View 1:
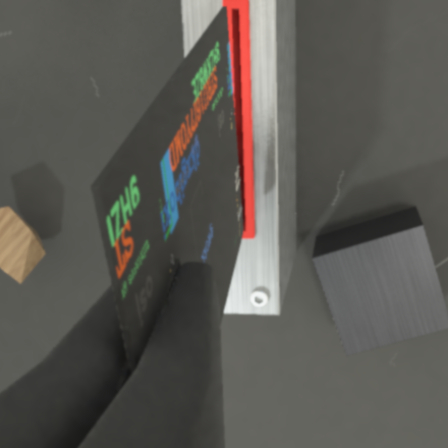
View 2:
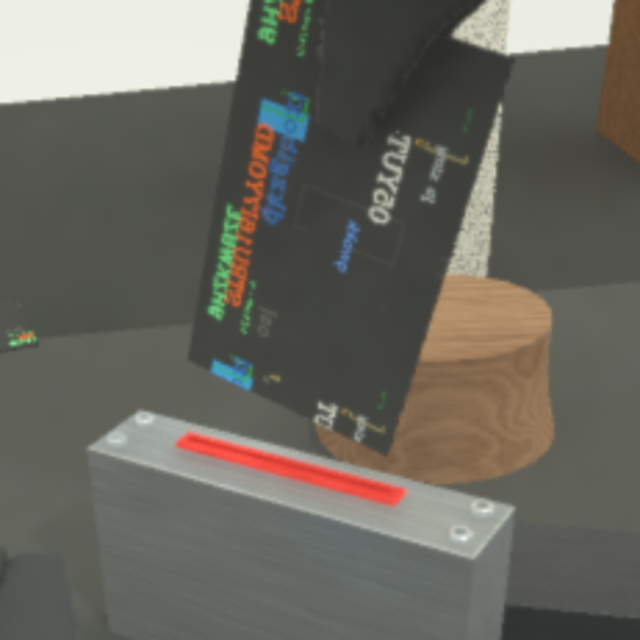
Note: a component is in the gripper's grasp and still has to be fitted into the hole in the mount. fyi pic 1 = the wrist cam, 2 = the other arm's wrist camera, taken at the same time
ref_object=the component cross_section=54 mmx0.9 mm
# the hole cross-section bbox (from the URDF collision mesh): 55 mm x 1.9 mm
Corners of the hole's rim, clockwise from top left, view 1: (231, 10), (239, 10), (246, 229), (238, 229)
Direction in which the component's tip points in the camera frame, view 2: [-0.12, 0.74, 0.66]
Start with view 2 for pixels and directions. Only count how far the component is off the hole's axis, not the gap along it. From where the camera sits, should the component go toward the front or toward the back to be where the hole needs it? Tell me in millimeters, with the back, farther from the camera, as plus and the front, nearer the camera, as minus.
-1 mm
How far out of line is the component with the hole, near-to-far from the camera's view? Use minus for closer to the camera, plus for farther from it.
+1 mm
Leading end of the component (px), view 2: (284, 406)
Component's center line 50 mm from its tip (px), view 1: (193, 240)
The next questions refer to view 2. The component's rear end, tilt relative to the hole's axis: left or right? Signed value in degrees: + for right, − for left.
12
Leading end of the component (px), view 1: (234, 130)
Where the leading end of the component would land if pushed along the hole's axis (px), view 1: (243, 123)
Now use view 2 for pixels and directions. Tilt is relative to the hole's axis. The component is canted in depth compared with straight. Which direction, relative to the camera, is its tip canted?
Away from the camera
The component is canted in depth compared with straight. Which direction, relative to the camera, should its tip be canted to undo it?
Toward the camera
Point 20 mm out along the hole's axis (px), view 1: (224, 137)
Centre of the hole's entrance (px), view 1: (239, 126)
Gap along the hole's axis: 14 mm
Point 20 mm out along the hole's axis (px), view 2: (284, 386)
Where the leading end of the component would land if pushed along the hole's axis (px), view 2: (284, 460)
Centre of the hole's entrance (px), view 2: (285, 463)
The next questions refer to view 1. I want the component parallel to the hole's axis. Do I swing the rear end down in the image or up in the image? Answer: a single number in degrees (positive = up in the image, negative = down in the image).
13
